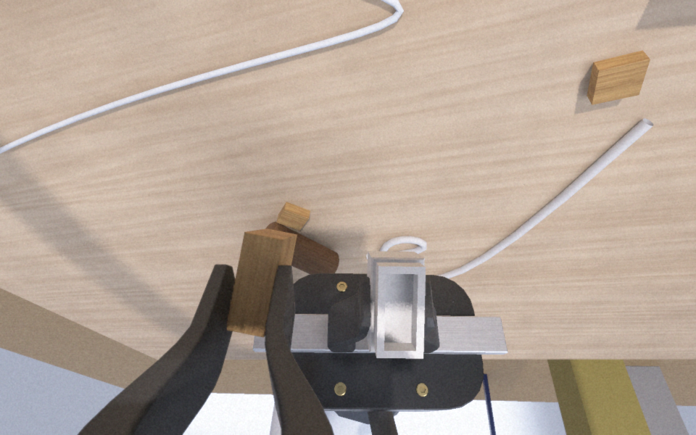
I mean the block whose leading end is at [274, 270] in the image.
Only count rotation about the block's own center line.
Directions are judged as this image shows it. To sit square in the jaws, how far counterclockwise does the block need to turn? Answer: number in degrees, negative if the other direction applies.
10
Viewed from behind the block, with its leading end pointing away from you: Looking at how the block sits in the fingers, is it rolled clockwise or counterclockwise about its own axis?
clockwise
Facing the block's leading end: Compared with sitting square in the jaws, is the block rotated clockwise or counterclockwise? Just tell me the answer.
counterclockwise
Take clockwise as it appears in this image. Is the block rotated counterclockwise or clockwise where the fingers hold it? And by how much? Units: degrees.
10° clockwise
